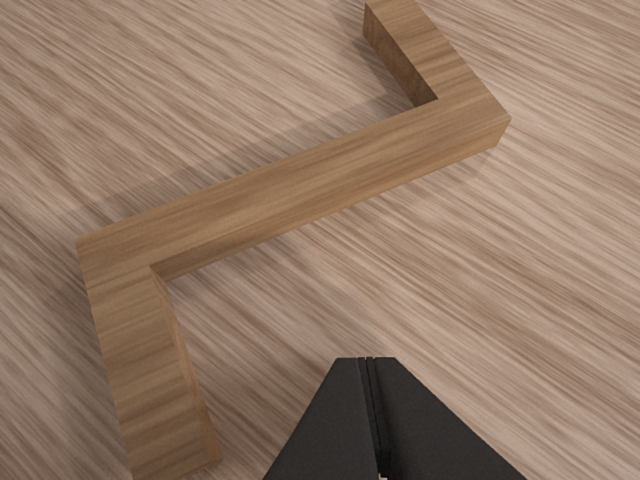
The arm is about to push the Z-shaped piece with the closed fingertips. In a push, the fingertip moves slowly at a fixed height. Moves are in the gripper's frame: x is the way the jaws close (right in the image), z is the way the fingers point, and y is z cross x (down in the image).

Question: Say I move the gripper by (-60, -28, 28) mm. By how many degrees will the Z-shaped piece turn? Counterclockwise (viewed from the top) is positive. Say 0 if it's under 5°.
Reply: -13

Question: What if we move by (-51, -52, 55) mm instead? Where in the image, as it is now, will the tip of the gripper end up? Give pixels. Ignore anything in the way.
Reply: (194, 128)
